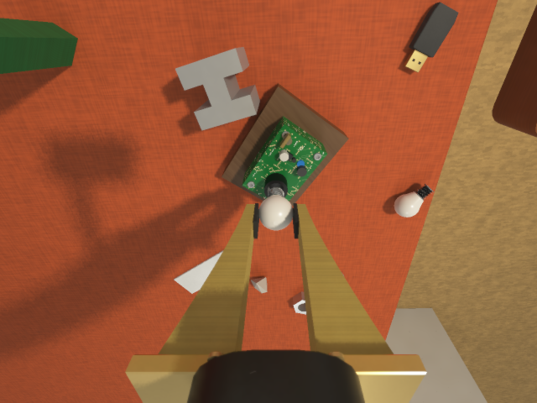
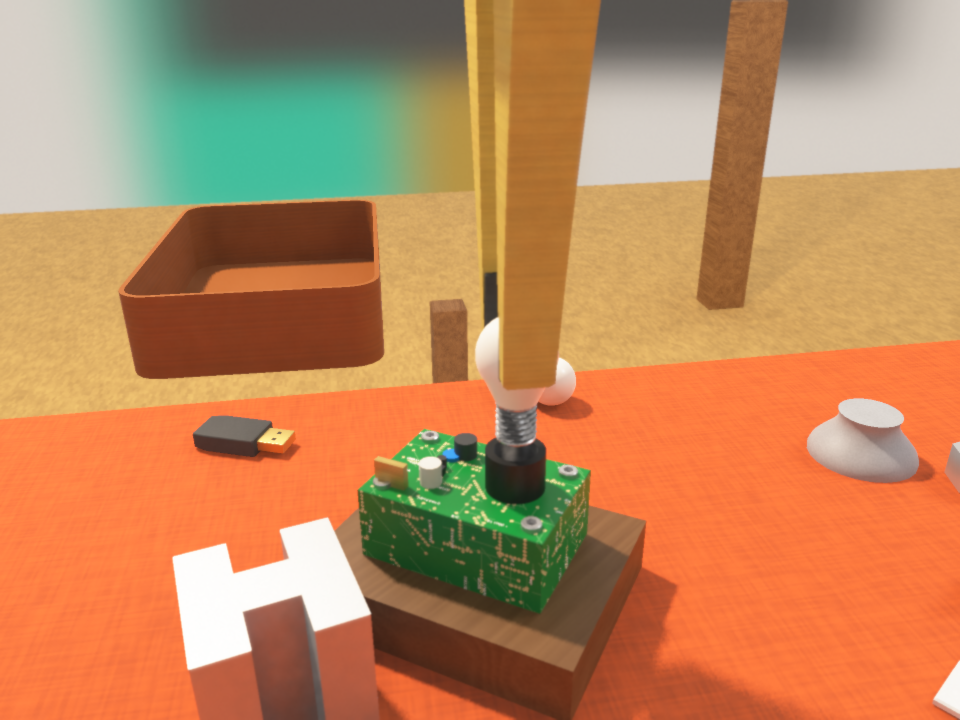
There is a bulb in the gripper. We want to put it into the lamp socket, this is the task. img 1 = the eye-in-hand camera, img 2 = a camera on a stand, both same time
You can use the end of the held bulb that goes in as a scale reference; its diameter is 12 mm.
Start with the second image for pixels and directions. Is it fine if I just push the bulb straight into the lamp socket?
Yes. It's lined up and straight, so guide it straight in.
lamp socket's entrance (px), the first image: (275, 190)
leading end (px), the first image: (275, 193)
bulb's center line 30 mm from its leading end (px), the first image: (275, 216)
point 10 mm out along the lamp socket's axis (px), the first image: (275, 197)
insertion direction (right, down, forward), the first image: [0.00, -0.53, 0.85]
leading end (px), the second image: (515, 436)
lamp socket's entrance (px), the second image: (515, 449)
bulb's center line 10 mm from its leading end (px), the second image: (516, 406)
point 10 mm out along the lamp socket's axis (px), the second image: (516, 419)
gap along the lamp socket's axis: 4 mm
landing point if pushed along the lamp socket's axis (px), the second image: (515, 449)
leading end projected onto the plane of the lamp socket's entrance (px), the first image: (275, 190)
